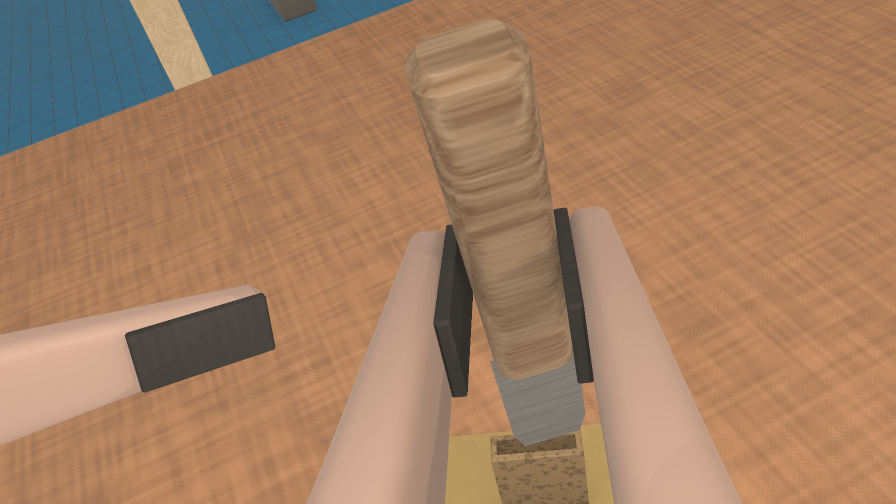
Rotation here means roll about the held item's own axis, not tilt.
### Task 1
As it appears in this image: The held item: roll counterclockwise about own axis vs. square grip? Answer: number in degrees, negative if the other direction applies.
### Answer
12

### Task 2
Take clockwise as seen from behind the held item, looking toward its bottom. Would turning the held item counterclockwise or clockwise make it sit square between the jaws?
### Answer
Clockwise
